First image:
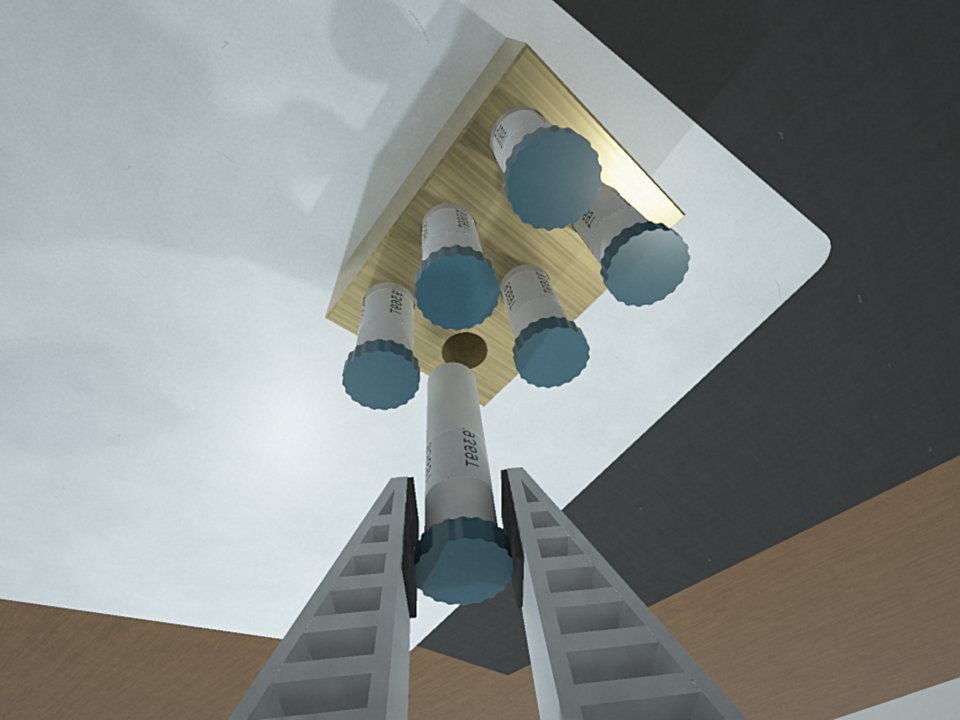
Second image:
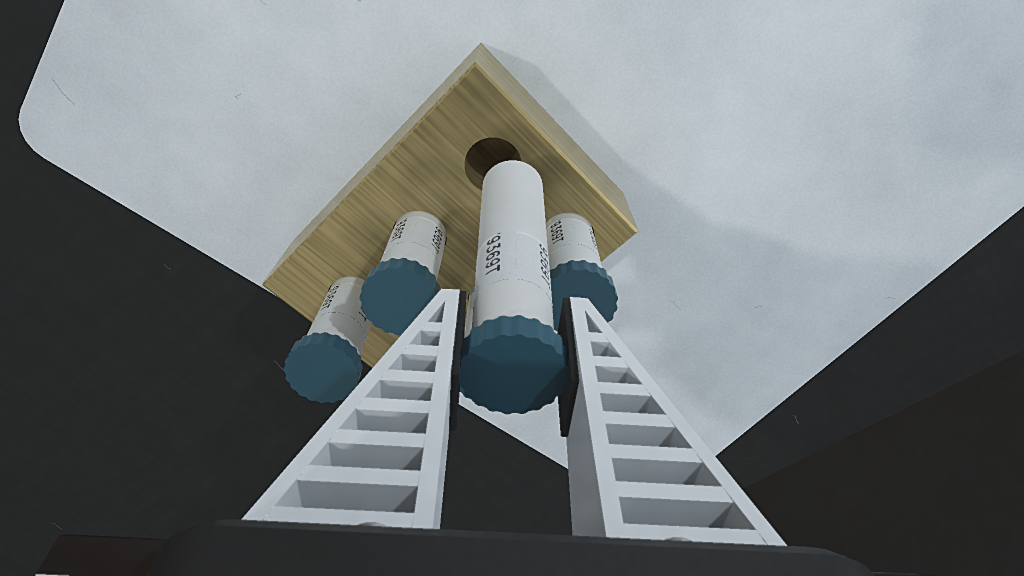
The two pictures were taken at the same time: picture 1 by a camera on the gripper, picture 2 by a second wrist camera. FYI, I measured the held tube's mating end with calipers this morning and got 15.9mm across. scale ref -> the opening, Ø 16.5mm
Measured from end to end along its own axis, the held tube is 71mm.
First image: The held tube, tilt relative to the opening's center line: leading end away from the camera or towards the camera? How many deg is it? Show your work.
If it were straight, the held tube would be seen about 39° from end-on
It's seen about 31° from end-on
Its rear end leans 39 - 31 = 8° towards the camera, so its leading end points away from the camera
=> 8° away
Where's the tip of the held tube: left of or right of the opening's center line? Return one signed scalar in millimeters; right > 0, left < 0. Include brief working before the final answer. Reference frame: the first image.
Leading end at (451,382), opening at (464,351)
Gap along the axis ≈ 16.2 mm
Pushed straight in, it lands at (449,353)
Its miss has a component of 15.8 px left
Scale that way ≈ 2.82 px/mm
Offset = 15.8 / 2.82 = 5.6 mm
=> -5.6
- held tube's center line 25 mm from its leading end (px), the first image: (454,428)
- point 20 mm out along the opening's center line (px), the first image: (469,387)
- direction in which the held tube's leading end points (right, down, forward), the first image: [-0.09, -0.48, 0.87]
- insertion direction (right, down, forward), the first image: [-0.10, -0.59, 0.80]
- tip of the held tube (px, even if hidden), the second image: (512,186)
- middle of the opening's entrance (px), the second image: (493,165)
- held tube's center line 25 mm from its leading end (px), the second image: (512,236)
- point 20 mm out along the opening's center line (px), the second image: (490,190)
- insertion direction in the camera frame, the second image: [0.00, -0.49, 0.87]
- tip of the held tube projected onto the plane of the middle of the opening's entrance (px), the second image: (512,166)
